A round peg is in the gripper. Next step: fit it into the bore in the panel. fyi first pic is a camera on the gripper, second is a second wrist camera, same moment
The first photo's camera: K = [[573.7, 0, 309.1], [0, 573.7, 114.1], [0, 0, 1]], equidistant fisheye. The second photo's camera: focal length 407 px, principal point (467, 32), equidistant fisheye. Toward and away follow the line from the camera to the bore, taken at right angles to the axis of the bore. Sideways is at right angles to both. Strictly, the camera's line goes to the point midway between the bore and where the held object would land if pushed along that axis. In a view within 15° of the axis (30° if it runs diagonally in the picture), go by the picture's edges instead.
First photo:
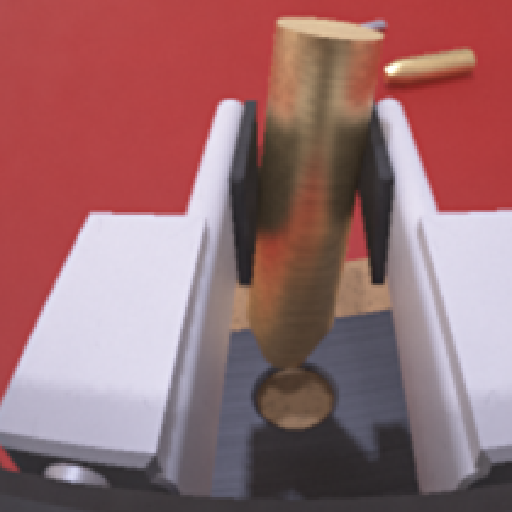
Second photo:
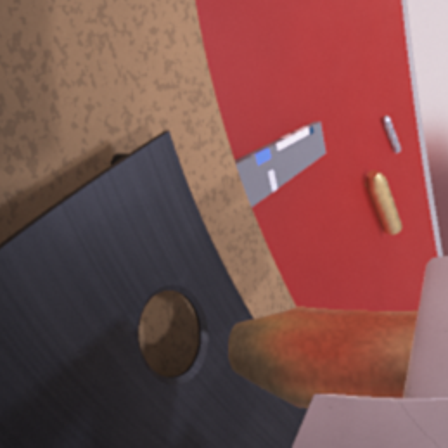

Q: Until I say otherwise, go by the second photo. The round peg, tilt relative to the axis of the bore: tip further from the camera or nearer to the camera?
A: Nearer
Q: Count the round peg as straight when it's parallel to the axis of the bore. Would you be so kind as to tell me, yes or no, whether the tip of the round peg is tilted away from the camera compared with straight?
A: No
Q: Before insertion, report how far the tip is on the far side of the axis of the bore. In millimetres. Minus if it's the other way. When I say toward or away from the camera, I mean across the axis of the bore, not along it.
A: -2
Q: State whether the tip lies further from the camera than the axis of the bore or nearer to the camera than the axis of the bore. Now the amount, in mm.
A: Nearer, 2 mm
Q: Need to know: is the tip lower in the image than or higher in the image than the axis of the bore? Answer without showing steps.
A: Higher
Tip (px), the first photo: (284, 354)
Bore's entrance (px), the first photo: (295, 394)
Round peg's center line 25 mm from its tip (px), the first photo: (297, 261)
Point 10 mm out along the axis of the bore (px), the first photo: (294, 370)
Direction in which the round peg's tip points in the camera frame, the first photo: [-0.13, 0.94, 0.30]
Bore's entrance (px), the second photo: (175, 335)
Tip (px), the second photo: (239, 348)
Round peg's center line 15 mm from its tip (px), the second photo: (322, 359)
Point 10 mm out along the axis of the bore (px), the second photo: (214, 346)
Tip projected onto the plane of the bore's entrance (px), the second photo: (169, 329)
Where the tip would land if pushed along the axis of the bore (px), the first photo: (286, 397)
